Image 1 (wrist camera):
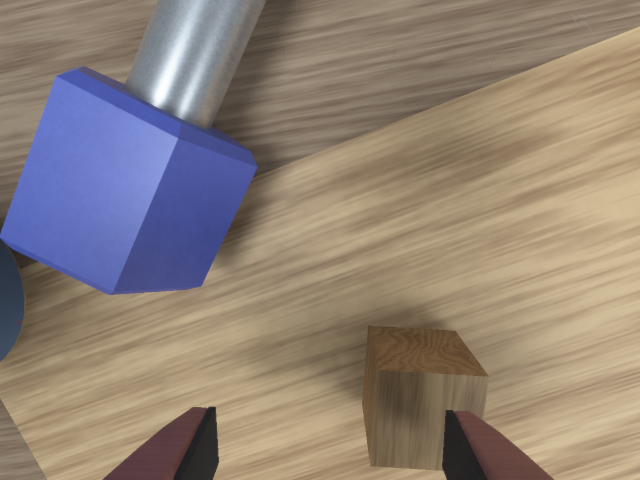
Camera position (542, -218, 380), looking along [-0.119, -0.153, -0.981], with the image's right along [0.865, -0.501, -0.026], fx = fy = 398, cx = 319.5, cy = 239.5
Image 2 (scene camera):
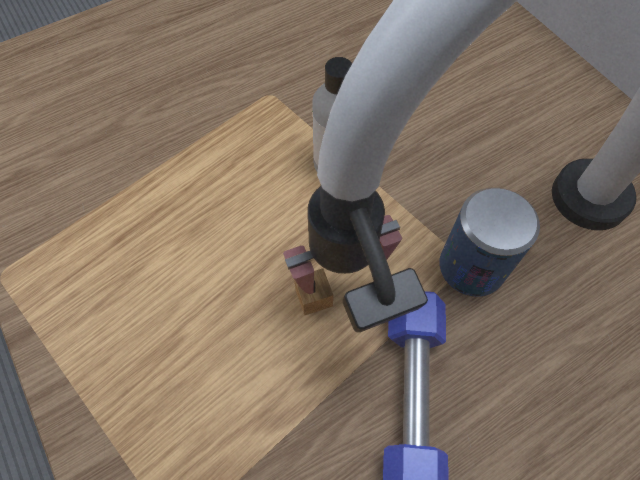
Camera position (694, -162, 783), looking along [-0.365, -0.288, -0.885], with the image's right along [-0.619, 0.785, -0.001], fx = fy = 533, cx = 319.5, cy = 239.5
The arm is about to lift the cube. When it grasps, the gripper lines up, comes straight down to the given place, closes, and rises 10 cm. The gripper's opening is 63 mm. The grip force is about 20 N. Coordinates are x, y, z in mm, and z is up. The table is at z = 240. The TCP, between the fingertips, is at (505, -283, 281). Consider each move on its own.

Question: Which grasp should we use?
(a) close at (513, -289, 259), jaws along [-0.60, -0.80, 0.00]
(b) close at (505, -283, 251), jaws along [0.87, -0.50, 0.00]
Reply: (a)

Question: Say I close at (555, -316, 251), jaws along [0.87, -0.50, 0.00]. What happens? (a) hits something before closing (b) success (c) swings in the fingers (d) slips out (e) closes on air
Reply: a

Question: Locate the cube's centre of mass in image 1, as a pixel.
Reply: (416, 392)

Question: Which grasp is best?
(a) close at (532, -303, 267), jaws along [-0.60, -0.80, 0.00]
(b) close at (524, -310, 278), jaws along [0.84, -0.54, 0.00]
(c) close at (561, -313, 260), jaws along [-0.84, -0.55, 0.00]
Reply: (a)
